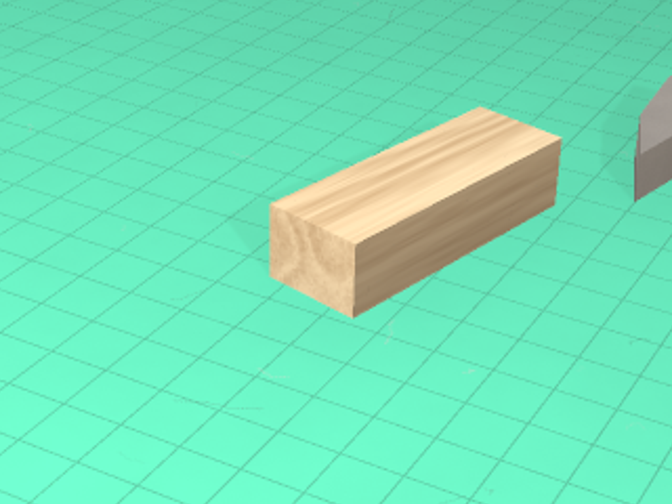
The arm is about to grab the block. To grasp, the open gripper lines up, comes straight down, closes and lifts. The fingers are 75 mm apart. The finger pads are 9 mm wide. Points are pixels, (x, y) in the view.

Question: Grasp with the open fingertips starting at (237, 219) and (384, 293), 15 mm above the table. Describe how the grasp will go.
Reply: It's held firmly, and lifts cleanly.
